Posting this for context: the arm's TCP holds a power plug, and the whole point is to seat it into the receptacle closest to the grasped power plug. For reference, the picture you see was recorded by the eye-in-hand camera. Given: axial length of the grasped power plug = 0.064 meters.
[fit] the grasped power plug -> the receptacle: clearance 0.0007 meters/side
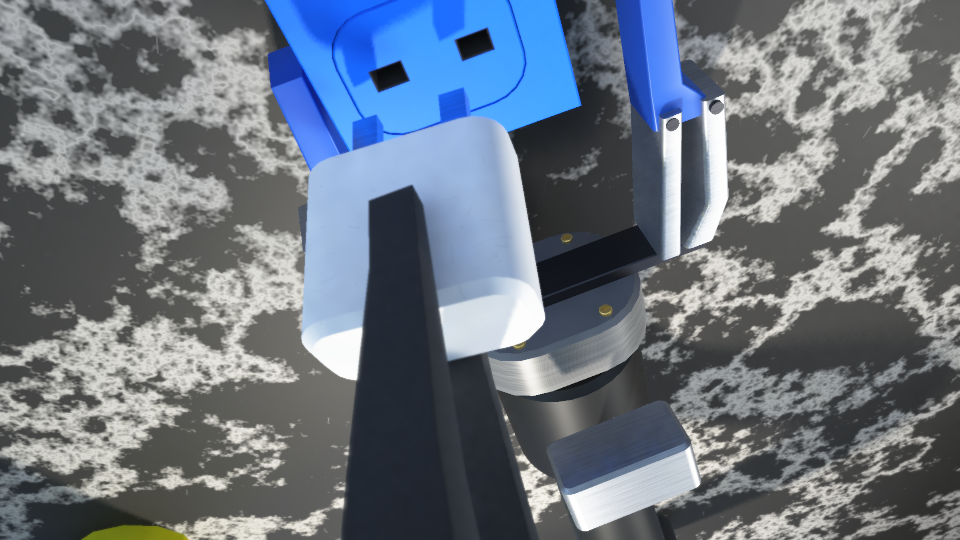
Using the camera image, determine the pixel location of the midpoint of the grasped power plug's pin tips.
(410, 109)
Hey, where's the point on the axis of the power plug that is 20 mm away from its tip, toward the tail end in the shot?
(414, 171)
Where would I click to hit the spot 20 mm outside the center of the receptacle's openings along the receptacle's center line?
(442, 106)
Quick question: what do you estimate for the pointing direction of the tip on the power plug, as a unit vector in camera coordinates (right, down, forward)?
[-0.10, -0.82, 0.57]
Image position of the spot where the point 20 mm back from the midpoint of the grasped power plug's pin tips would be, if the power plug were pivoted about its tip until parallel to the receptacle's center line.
(419, 159)
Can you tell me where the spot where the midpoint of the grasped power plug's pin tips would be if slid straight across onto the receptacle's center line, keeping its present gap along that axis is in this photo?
(435, 78)
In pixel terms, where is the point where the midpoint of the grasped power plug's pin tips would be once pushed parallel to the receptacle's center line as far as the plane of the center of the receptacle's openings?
(406, 91)
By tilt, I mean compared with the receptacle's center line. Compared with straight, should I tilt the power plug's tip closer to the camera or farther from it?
Farther from the camera.
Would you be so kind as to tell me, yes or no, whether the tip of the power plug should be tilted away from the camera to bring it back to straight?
Yes
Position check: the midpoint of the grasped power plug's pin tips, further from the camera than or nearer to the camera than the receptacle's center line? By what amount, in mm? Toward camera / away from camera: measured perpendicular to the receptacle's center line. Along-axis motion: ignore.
further, 7 mm
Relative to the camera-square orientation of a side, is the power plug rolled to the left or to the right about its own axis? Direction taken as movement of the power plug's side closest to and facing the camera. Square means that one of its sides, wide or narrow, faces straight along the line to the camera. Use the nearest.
left
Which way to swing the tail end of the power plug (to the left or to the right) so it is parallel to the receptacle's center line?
right
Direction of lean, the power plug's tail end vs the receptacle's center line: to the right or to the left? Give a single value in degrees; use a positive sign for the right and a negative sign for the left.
-5
